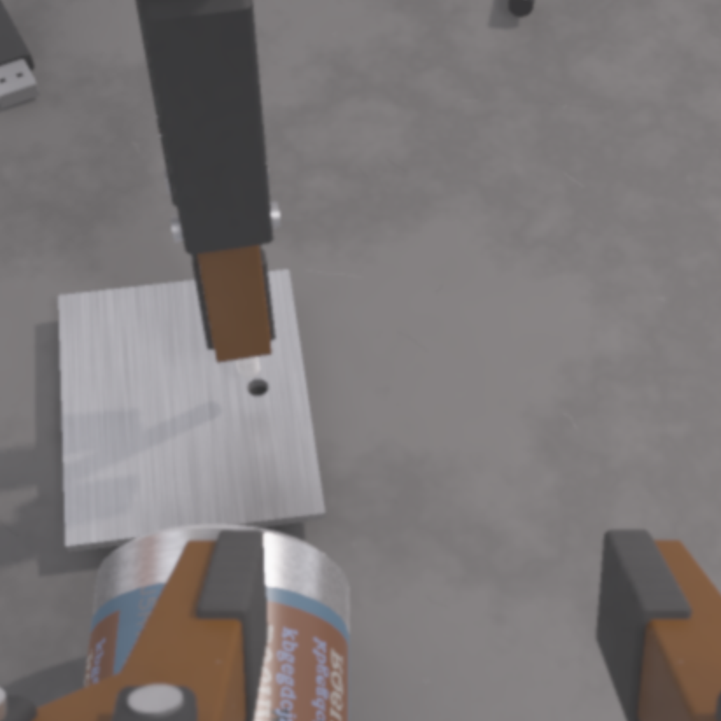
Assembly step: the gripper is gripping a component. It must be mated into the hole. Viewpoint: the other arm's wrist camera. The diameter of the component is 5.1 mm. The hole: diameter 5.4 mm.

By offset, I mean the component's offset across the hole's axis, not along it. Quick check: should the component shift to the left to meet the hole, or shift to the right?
It should shift to the right.

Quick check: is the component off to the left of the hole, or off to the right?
It's off to the left.

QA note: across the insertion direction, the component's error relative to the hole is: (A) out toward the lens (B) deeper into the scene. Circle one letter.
A

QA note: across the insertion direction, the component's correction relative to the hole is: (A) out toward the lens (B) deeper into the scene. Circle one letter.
B

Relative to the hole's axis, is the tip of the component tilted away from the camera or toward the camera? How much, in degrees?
Unclear from this view: probably between 3 degrees toward and 31 degrees away. I'd look again from closer, or from another side.

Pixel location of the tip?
(248, 368)

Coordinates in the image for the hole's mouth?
(257, 387)

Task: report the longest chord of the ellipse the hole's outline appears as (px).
22 px

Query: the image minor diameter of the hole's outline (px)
18 px

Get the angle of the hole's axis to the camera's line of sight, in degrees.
36 degrees

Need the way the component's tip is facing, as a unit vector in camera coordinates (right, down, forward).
[0.02, 0.37, 0.93]

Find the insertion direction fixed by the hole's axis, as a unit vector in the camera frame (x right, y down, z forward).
[0.00, 0.49, 0.87]

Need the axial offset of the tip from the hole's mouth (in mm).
11 mm

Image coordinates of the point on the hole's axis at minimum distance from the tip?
(254, 360)

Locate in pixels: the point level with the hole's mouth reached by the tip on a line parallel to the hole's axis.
(252, 395)
